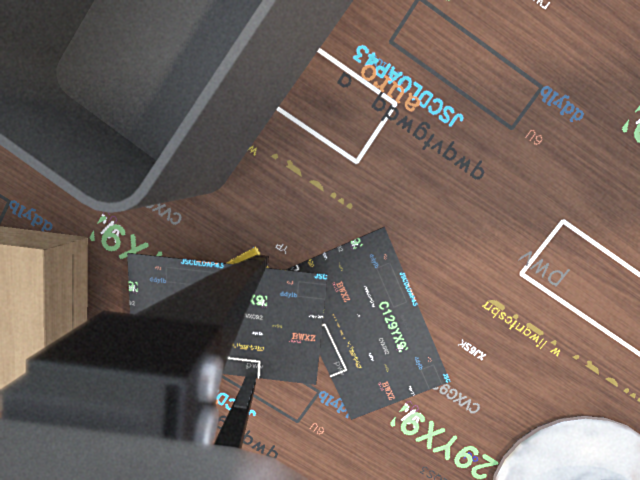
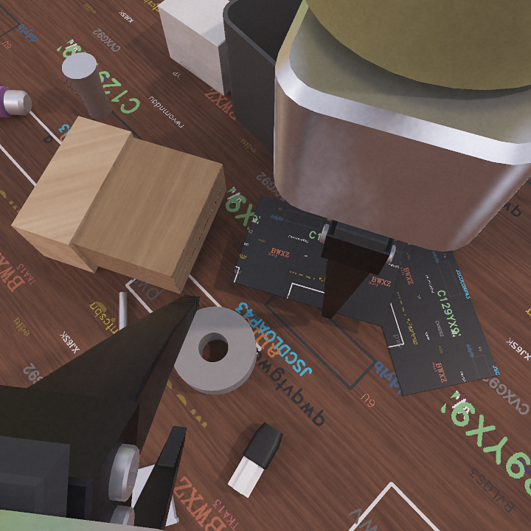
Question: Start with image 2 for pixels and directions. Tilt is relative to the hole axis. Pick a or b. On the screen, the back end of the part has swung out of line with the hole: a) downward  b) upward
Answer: b

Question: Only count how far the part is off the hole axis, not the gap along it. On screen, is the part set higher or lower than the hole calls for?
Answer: higher

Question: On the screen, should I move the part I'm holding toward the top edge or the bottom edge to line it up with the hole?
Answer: bottom

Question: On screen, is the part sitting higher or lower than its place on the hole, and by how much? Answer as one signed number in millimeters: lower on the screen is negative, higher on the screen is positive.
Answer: +1.9 mm

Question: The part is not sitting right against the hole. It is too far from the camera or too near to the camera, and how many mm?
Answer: Too far from the camera, by 4.5 mm.

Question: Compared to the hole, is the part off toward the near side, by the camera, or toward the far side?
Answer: Toward the far side, 4.5 mm.

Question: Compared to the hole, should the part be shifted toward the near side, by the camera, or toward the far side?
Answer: Toward the near side, 4.5 mm.
